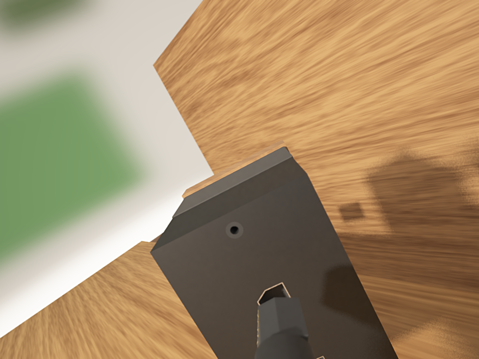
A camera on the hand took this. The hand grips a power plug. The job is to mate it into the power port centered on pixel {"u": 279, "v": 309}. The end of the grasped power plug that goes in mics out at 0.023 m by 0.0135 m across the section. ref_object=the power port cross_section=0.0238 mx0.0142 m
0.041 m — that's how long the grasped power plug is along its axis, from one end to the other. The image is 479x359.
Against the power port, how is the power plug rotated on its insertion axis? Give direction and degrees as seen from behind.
Clockwise 28°
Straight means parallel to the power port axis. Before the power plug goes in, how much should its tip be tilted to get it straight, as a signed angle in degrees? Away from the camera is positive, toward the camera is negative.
+4°
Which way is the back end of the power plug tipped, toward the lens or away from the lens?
Away from the lens
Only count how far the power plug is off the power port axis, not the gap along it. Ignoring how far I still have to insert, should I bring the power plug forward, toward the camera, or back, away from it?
I should bring it back.
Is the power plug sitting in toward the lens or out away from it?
in
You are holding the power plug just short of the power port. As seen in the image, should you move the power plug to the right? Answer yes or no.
Yes
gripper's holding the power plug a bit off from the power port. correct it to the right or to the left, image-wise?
to the right
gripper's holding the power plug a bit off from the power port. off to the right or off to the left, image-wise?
to the left
